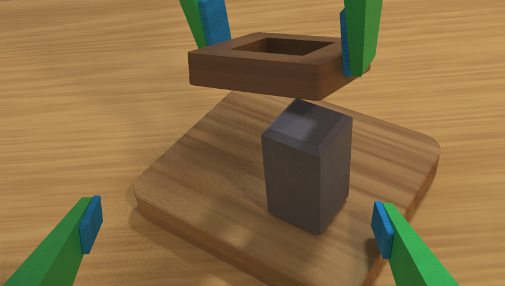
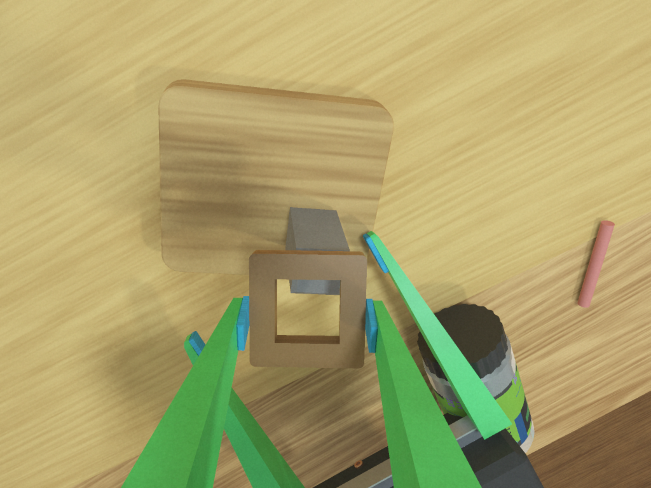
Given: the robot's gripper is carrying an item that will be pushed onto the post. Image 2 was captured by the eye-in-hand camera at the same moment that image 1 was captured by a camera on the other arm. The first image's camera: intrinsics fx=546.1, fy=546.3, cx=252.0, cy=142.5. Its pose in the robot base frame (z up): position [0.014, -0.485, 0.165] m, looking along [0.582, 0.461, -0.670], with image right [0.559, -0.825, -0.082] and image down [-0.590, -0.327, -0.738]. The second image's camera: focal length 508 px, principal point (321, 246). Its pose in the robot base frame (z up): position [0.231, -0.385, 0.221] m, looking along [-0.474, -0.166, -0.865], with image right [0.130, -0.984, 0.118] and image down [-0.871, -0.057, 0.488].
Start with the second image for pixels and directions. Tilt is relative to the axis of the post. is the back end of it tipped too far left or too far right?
left
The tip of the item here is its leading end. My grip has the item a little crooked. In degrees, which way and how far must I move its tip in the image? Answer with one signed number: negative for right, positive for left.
4°
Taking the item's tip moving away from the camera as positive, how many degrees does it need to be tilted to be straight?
-22°
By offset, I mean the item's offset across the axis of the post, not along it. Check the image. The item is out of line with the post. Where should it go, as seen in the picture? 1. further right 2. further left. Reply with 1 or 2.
1
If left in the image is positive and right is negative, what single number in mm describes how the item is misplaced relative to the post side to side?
+7 mm
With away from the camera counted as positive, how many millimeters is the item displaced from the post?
1 mm
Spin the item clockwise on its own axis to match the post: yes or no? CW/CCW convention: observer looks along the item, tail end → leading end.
Yes
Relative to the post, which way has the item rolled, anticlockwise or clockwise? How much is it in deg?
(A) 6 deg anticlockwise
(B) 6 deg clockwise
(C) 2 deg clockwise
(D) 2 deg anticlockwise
A
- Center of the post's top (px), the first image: (307, 121)
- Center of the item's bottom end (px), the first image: (283, 76)
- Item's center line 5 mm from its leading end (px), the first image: (283, 59)
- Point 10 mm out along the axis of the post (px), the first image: (306, 95)
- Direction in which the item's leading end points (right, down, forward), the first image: [0.02, 0.94, 0.34]
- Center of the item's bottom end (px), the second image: (308, 305)
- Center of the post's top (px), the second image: (320, 274)
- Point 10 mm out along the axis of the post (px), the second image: (323, 289)
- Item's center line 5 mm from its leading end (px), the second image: (307, 308)
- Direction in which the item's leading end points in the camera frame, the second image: [0.01, -0.14, 0.99]
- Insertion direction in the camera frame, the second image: [-0.12, -0.49, 0.86]
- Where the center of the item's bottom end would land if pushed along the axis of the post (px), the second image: (304, 280)
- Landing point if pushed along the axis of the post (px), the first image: (285, 120)
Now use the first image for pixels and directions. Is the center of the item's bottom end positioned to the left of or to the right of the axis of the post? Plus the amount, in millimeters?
Left, 7 mm
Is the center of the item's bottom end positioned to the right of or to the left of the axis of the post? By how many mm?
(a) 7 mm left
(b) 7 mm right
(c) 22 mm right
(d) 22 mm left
a
